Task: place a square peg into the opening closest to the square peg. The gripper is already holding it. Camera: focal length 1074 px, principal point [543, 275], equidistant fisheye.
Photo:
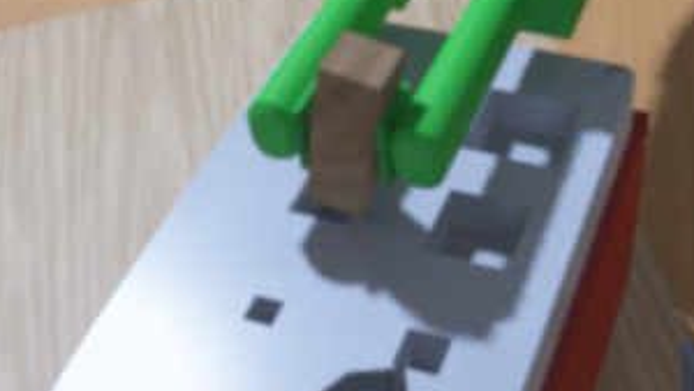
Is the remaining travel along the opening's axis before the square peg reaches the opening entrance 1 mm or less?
No
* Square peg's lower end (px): [345, 188]
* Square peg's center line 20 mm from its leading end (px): [353, 127]
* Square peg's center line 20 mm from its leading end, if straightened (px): [336, 123]

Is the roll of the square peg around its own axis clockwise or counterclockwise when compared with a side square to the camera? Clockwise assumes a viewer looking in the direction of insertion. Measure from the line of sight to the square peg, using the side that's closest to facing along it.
Clockwise
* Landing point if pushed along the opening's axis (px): [348, 207]

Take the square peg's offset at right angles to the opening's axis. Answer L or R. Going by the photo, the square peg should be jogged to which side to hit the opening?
L

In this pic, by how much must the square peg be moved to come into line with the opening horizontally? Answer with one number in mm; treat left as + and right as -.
+3.8 mm

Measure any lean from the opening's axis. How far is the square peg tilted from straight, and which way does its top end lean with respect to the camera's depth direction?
5 degrees, top end toward the camera

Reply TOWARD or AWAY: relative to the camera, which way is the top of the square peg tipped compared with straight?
TOWARD
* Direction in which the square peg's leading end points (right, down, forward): [-0.22, 0.61, 0.76]
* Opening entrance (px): [330, 195]

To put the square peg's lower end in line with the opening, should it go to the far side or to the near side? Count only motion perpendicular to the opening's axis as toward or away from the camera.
Far side

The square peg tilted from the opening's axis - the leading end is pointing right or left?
Left

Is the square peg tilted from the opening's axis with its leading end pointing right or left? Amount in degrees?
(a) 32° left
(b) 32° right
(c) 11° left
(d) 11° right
c
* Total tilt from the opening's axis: 12°
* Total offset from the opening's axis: 6.4 mm
